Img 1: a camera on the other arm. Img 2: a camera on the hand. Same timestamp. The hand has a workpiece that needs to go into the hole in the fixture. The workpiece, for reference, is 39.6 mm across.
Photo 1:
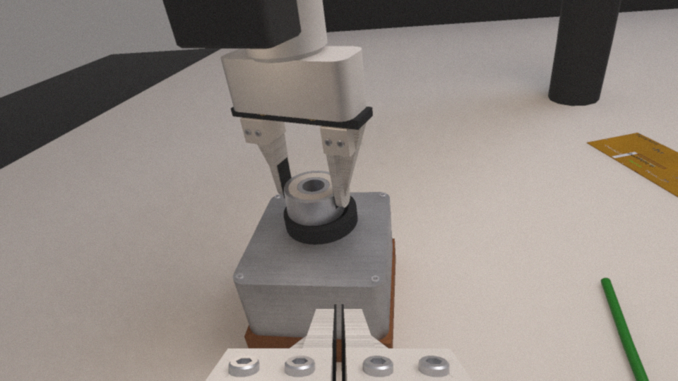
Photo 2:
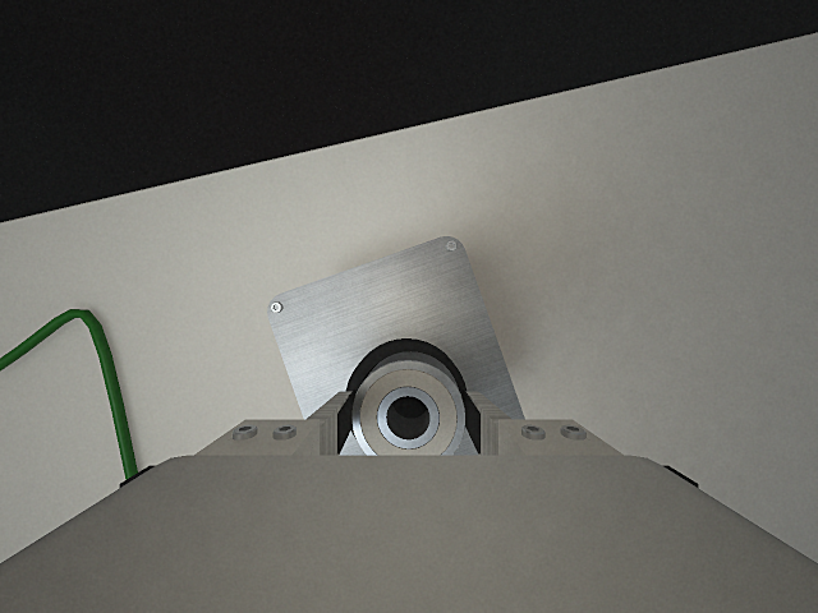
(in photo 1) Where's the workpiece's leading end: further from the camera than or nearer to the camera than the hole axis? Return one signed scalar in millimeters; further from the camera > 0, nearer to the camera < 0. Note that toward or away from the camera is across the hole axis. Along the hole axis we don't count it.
-0.5

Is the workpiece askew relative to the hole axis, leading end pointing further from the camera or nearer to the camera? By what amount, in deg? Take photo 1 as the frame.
1 deg further

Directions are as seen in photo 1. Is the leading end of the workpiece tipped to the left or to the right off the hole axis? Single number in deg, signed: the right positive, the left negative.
-3

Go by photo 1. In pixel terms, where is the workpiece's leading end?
(316, 208)

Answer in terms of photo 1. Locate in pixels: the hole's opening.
(319, 208)

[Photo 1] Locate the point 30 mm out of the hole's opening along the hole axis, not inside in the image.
(313, 171)

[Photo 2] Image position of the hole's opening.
(406, 403)

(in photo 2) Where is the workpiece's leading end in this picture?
(410, 400)

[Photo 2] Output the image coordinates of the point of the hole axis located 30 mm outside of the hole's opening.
(405, 436)

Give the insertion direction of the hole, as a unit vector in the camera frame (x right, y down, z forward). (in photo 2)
[0.00, 0.00, 1.00]

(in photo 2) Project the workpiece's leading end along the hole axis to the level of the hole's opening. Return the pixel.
(410, 399)

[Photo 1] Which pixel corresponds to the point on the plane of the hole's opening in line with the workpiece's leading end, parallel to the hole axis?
(316, 209)
